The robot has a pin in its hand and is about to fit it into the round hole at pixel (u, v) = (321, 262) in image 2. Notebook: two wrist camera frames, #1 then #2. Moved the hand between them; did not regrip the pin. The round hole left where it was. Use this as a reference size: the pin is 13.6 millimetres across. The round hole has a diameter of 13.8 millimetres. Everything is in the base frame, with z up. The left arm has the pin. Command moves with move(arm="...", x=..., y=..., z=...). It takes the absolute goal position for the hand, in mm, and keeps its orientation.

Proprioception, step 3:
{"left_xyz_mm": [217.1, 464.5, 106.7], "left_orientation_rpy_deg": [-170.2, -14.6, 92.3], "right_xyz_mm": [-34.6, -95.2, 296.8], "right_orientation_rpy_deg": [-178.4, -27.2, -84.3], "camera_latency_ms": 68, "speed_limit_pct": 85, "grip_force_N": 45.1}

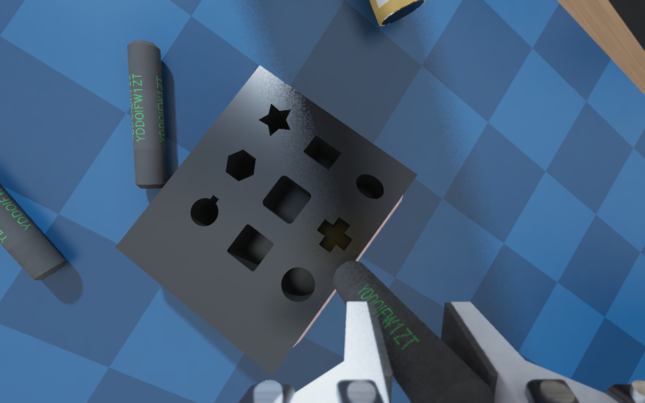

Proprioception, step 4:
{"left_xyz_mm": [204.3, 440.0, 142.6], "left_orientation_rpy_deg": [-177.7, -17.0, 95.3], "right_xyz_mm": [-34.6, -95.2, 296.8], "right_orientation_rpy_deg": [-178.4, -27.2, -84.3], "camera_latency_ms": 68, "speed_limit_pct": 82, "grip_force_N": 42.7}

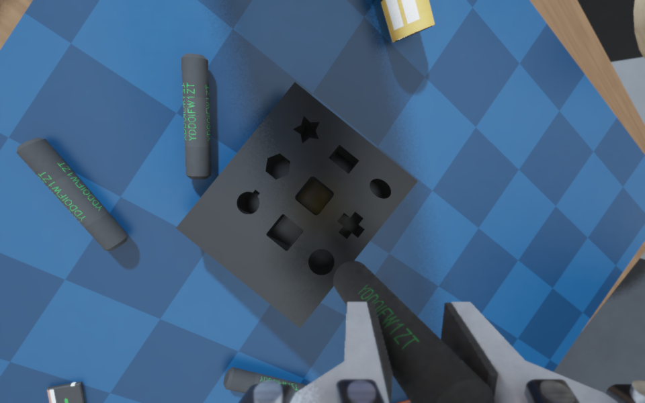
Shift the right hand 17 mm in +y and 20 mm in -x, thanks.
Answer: move(arm="right", x=-54.6, y=-78.2, z=296.8)
